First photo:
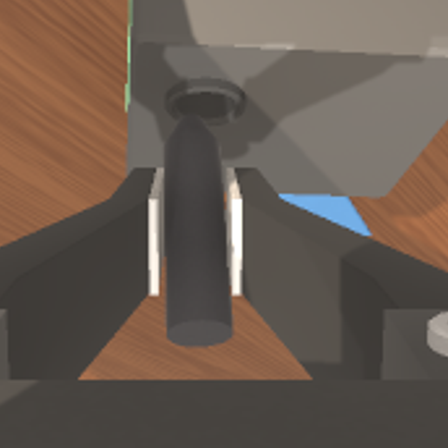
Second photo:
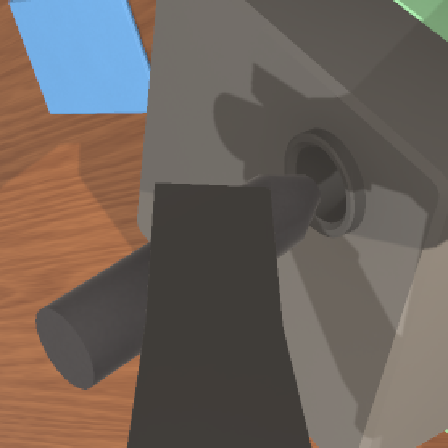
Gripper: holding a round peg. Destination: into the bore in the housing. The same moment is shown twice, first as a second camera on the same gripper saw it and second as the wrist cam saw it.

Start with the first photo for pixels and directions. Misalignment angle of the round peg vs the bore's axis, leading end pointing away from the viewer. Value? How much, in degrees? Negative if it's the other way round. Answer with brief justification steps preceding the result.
If it were straight, the round peg would be seen about 63° from end-on
It's seen about 52° from end-on
Its rear end leans 63 - 52 = 11° toward the viewer, so its leading end points away from the viewer
=> 11
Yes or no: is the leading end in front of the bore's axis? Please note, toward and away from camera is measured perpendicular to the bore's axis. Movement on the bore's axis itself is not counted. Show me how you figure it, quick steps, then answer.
The first photo: leading end at [190, 121], bore at [205, 109]
The second photo: leading end at [307, 189], bore at [316, 186]
Let g be the gap along the axis, d the offset away from the first photo's camera, and s the offset to the right in the first photo
s ≈ -3.2 mm
In the first photo it looks 2.6 mm out along the axis: 0.88 g + 0.47 d = 2.6
In the second photo it looks 0.1 mm across the axis (down is positive): -0.72 d + 0.69 s = 0.1
Solving: g = 4.7 mm, d = -3.2 mm
=> yes
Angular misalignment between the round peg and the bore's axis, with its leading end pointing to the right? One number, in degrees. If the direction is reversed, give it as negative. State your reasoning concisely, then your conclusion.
Leading end at [190, 121]
30 mm back along its center line: [196, 247]
If it were straight, that would be at [190, 258]
The difference has a component of 6.1 px to the right
At about 5.19 px/mm, that's 6.1 / 5.19 = 1.2 mm
Its rear end leans asin(1.2 / 30) = 2° that way, so its leading end points to the left
=> -2
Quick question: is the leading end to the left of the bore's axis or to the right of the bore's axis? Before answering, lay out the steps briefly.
Leading end at [190, 121], bore at [205, 109]
Gap along the axis ≈ 4.7 mm
Pushed straight in, it lands at [190, 101]
Its miss has a component of 14.9 px to the left
Scale that way ≈ 4.65 px/mm
Offset = 14.9 / 4.65 = 3.2 mm
=> left
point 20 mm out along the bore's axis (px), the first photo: [206, 195]
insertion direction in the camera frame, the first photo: [0.00, -0.91, 0.42]
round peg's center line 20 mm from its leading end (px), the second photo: [215, 250]
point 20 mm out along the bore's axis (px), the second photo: [212, 227]
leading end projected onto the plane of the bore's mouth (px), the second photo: [331, 180]
